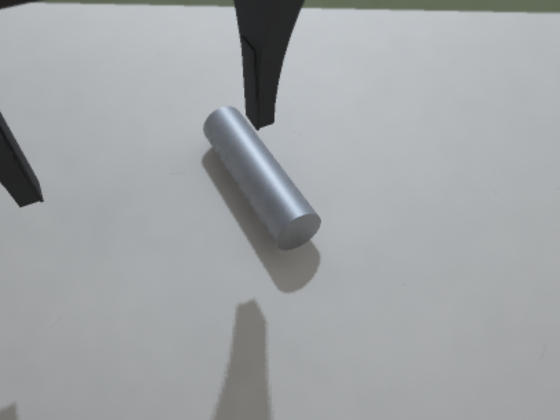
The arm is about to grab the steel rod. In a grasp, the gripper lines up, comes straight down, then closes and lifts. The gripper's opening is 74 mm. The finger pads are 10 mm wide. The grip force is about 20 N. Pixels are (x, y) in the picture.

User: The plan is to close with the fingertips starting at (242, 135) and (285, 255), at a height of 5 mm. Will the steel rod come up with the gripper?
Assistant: No.
